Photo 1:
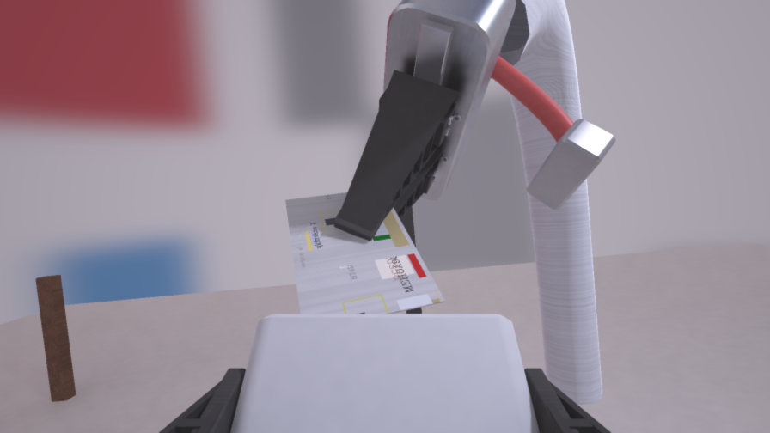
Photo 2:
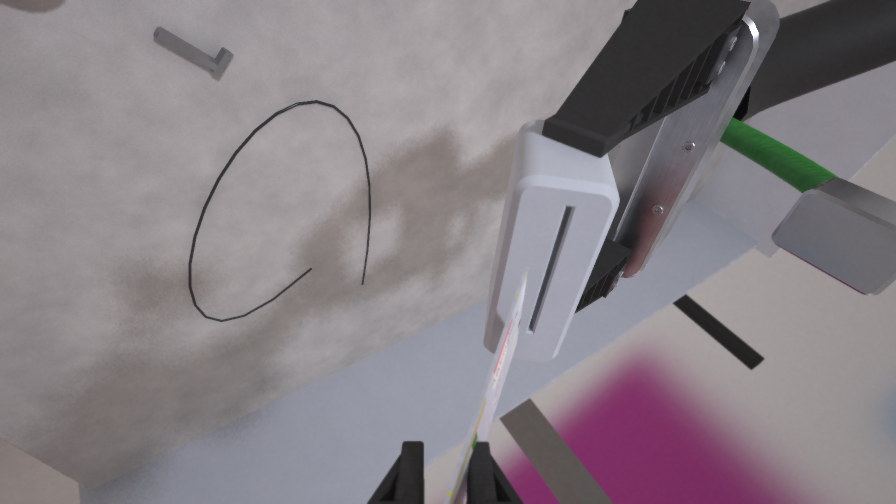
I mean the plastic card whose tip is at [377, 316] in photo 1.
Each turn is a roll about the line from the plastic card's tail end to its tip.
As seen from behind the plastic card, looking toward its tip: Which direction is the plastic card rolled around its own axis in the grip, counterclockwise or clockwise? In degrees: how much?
Counterclockwise, 5°
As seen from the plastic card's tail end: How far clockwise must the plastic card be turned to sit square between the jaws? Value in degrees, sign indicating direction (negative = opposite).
5
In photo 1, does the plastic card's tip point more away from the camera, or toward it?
Toward
